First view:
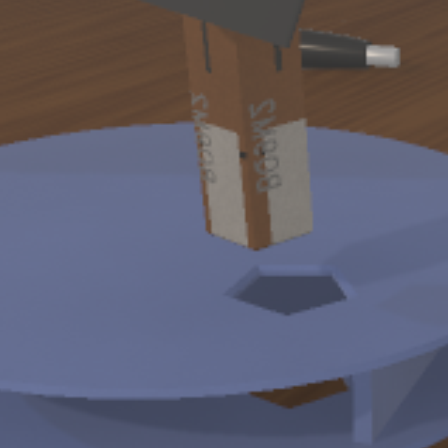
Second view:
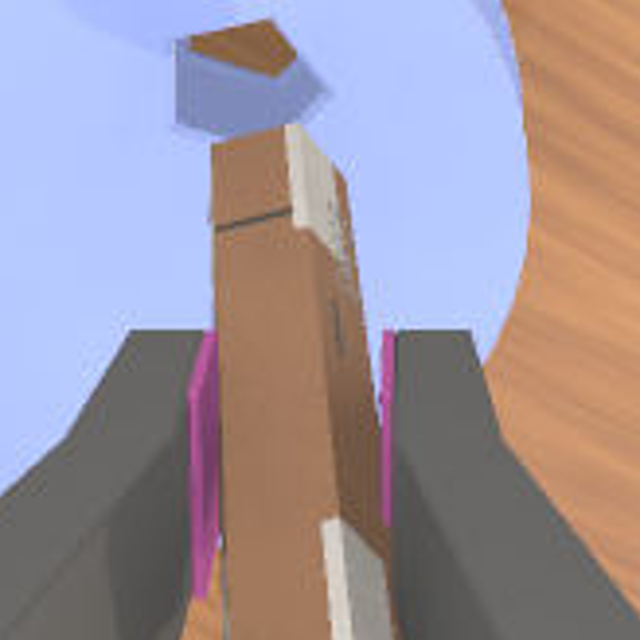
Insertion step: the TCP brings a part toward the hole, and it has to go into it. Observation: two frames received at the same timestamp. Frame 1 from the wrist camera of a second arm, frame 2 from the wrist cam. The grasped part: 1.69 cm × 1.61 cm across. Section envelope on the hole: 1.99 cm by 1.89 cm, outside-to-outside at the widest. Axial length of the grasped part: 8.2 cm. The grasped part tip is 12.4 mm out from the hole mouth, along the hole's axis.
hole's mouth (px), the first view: x=292, y=286
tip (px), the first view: x=262, y=226
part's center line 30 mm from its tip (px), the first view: x=246, y=49
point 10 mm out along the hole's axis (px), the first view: x=291, y=230
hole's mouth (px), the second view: x=241, y=88
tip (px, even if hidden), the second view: x=271, y=175
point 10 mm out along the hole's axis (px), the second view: x=235, y=133
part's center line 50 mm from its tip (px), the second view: x=296, y=492
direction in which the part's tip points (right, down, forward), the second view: [-0.11, -0.54, 0.83]
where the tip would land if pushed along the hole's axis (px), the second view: x=277, y=118
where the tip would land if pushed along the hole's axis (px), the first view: x=264, y=297
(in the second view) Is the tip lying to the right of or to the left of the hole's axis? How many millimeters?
right, 4.9 mm
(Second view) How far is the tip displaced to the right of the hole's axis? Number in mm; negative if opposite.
+4.9
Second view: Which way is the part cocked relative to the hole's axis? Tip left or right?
left
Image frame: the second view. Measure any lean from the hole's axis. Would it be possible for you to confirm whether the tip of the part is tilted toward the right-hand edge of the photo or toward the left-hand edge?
It is tilted toward the left-hand edge.
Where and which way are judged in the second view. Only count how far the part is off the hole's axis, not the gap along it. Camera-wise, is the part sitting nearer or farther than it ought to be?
farther
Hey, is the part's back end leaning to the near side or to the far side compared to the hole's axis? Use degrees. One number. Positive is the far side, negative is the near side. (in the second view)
+1.5
